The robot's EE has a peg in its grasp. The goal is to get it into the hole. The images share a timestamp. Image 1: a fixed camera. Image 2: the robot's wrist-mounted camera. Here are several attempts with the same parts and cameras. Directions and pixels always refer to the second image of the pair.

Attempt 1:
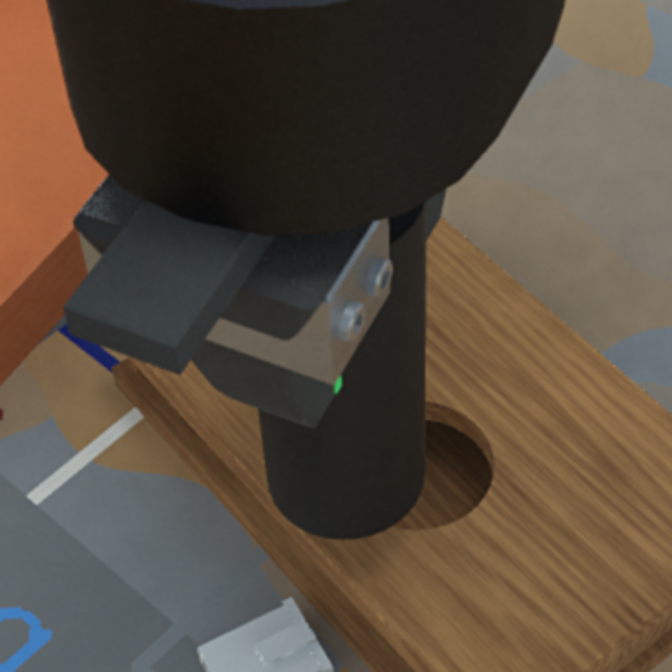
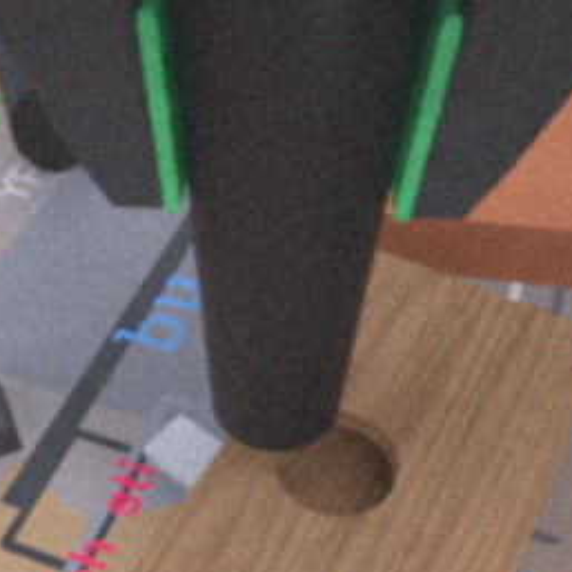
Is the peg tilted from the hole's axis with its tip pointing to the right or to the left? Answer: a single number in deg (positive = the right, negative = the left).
0

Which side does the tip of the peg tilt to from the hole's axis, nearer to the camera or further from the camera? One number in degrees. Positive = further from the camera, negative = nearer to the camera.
0

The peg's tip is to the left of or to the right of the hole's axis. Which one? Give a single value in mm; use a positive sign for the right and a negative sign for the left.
-15.7

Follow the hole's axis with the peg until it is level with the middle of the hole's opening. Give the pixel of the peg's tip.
x=273, y=432

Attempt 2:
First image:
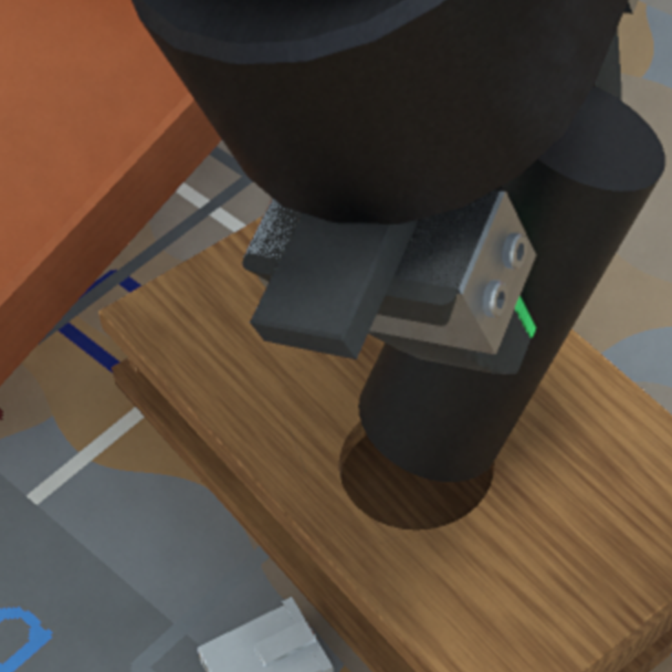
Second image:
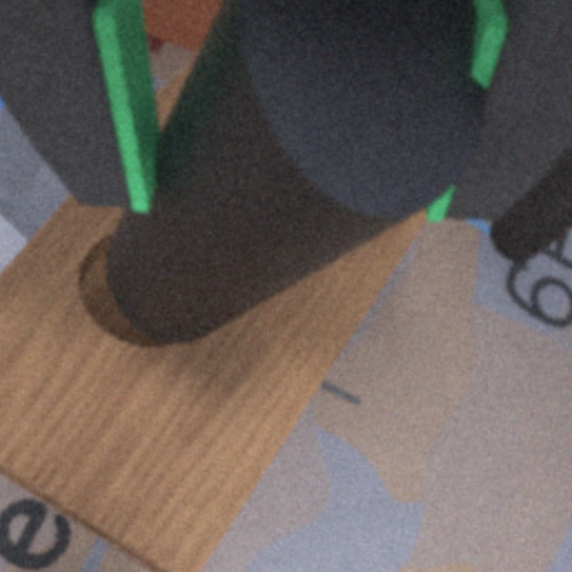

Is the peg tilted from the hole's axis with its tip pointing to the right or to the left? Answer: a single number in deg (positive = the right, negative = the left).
-13

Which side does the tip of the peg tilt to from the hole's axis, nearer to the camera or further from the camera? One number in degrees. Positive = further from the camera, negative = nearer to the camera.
17

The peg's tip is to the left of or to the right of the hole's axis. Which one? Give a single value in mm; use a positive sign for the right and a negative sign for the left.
5.6

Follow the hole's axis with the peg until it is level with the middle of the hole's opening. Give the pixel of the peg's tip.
x=170, y=292

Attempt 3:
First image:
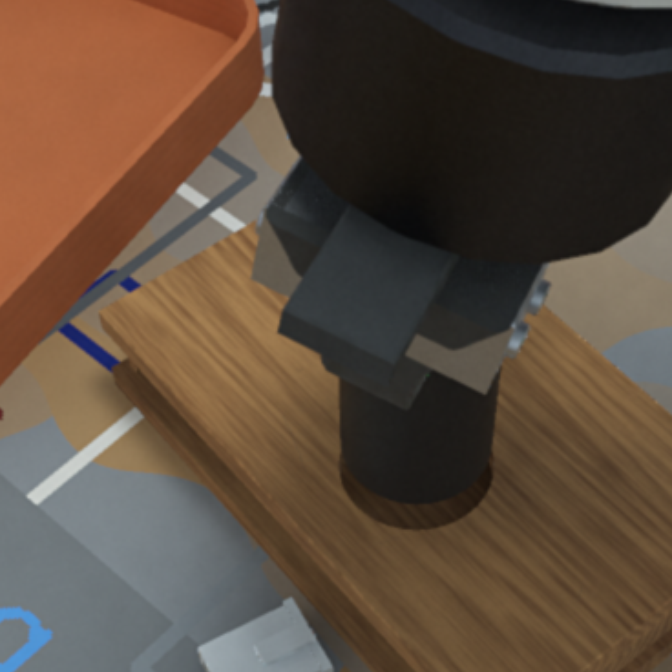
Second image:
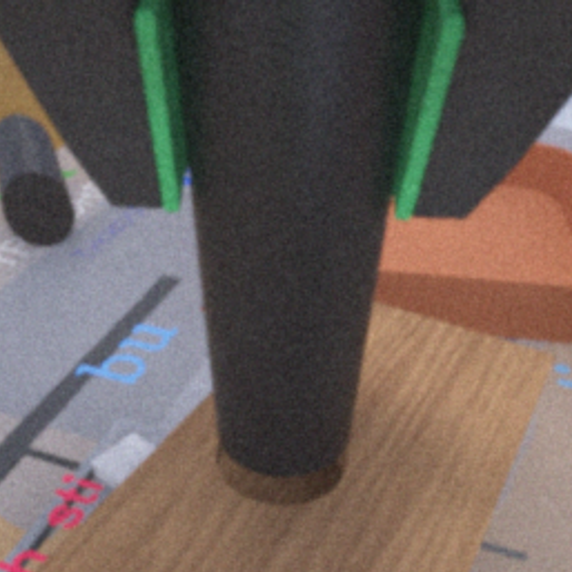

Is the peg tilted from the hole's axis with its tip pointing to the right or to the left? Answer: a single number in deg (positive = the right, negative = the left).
2

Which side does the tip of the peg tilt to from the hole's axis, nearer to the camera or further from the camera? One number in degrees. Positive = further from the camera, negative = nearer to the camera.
2

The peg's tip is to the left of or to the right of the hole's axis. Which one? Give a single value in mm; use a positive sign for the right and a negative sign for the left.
0.0

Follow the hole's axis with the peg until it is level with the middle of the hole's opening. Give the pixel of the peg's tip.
x=281, y=455

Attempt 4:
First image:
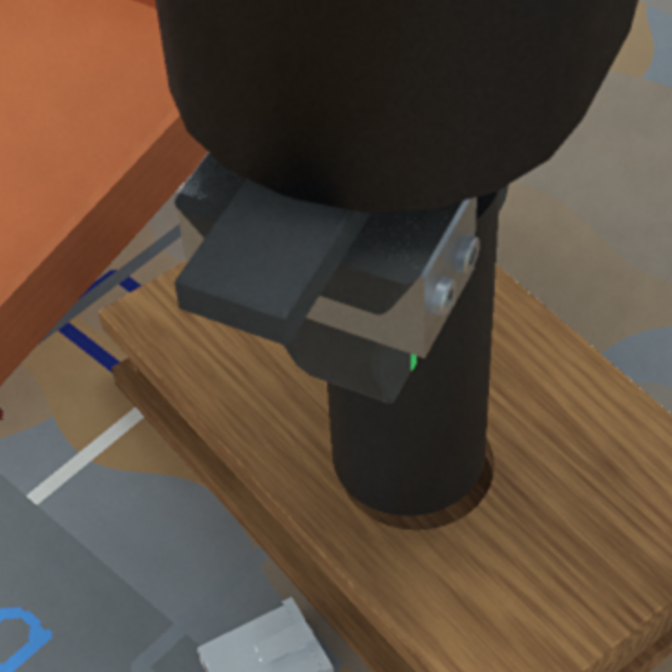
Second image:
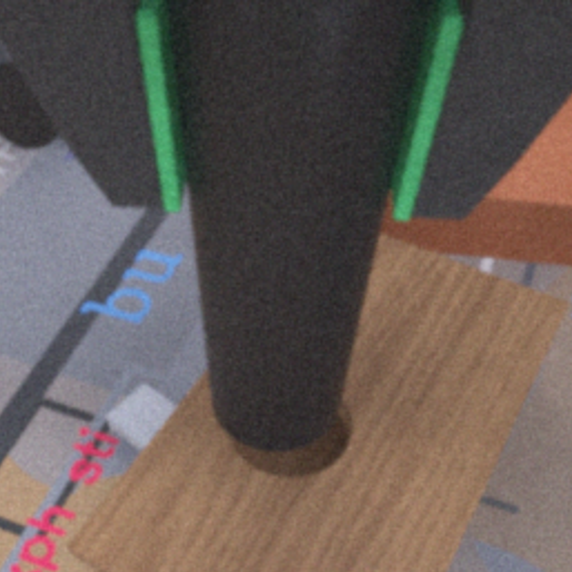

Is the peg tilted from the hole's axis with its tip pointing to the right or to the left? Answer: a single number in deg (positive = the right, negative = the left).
0

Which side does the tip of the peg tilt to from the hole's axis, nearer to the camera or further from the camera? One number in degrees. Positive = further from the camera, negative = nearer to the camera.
0

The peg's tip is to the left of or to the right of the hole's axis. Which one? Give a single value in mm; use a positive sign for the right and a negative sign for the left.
-3.7

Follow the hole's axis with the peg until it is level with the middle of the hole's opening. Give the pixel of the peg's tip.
x=274, y=422

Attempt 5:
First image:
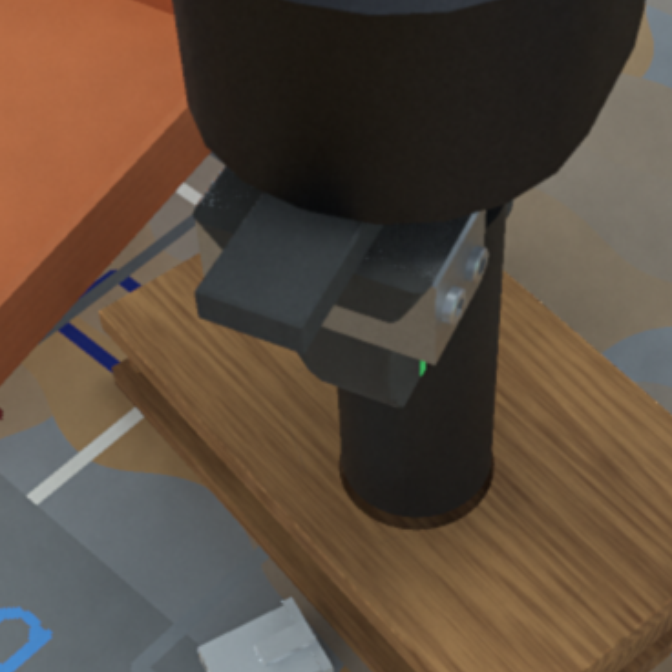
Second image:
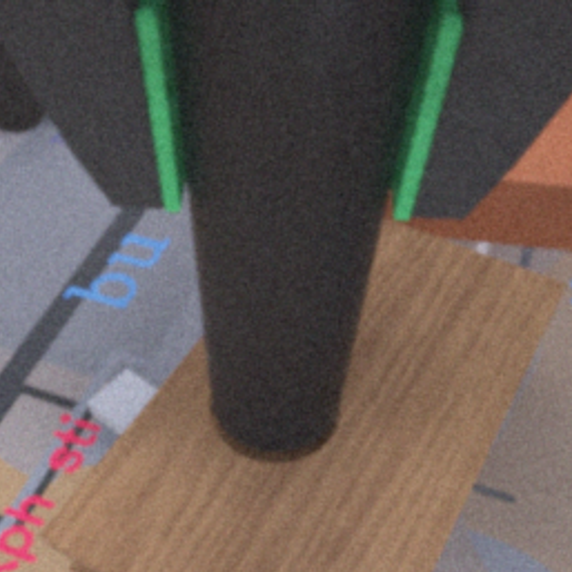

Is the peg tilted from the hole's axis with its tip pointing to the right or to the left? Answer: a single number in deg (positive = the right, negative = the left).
0

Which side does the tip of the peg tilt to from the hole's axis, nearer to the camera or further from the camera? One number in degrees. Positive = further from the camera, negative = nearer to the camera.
0

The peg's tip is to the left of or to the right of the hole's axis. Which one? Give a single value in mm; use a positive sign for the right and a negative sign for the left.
0.0

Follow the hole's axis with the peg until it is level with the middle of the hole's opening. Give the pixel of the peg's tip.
x=275, y=407
